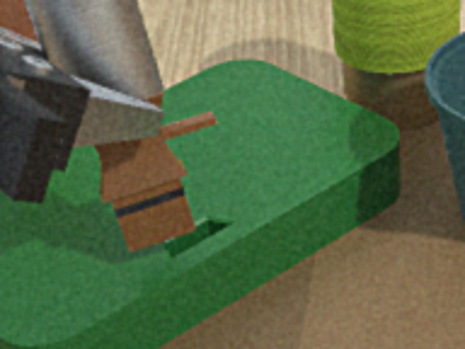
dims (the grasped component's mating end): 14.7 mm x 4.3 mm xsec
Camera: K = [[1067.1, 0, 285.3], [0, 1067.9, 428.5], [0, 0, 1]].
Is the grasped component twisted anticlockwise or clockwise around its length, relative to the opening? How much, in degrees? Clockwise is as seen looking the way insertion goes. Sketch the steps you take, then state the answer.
Across its tip, its midline runs from x=131, y=247 to x=191, y=226
Matched to the opening, that would run from x=136, y=252 to x=186, y=222
So it's rolled about 24° clockwise
Answer: 24° clockwise
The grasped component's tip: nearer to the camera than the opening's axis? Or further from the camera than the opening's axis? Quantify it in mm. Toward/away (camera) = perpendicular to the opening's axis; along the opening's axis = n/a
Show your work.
Tip at x=161, y=237, opening at x=193, y=234
Gap along the axis ≈ 5.4 mm
Pushed straight in, it lands at x=166, y=257
Its miss has a component of 17.7 px nearer to the camera
Scale that way ≈ 2.69 px/mm
Offset = 17.7 / 2.69 = 6.6 mm
Answer: 6.6 mm nearer
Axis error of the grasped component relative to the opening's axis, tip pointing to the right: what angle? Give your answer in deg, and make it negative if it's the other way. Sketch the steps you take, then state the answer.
Tip at x=161, y=237
30 mm back along its center line: x=116, y=105
If it were straight, that would be at x=133, y=108
The difference has a component of 16.0 px to the left
At about 5.2 px/mm, that's 16.0 / 5.2 = 3.1 mm
Its tail end leans asin(3.1 / 30) = 6° that way, so its tip points to the right
Answer: +6
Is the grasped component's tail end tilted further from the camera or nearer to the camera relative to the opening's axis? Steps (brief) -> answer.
If it were straight, the grasped component would be seen about 56° from end-on
It's seen about 62° from end-on
Its tail end leans 62 - 56 = 6° further from the camera, so its tip points nearer to the camera
Answer: further
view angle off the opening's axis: 55°
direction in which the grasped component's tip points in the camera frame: [0.21, 0.74, 0.64]
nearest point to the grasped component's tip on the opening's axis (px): x=189, y=213
